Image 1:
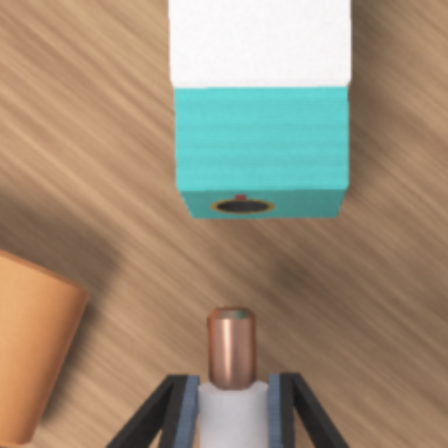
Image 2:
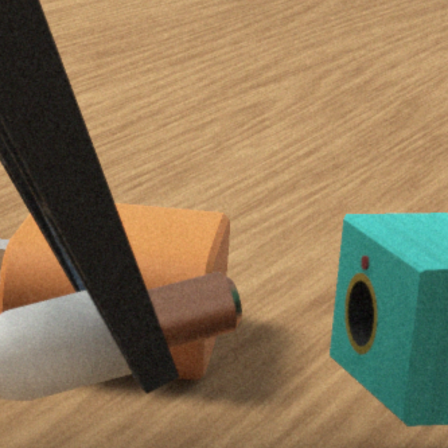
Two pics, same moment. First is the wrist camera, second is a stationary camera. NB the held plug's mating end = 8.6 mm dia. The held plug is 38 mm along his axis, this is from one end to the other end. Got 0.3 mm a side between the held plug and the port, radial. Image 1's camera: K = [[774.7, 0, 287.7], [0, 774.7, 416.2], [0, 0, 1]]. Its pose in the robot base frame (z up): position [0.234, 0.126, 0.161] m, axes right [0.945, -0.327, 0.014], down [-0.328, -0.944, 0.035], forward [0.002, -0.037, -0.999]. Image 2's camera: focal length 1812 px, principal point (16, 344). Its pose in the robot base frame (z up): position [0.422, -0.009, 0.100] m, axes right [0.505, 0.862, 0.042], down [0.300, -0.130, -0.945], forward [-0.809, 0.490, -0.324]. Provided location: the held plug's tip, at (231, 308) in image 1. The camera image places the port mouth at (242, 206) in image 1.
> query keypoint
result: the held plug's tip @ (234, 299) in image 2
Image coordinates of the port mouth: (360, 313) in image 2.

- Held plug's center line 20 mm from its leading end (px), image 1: (234, 419)
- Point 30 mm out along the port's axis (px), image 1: (245, 377)
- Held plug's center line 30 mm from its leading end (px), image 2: (27, 353)
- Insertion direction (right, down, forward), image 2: [0.98, -0.03, 0.21]
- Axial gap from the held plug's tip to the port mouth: 18.1 mm
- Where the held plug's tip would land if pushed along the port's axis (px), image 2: (356, 296)
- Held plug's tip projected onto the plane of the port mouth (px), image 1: (229, 204)

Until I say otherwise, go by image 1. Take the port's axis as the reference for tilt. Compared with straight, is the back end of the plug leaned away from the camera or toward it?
Away from the camera

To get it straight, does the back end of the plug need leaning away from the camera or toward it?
Toward the camera

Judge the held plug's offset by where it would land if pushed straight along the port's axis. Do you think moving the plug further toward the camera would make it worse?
Yes

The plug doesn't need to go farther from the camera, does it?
Yes, it does.

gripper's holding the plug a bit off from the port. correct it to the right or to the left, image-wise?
to the right

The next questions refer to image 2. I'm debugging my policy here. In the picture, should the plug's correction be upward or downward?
Downward

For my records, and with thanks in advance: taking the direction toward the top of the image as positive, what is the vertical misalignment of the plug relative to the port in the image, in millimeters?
+2.5 mm
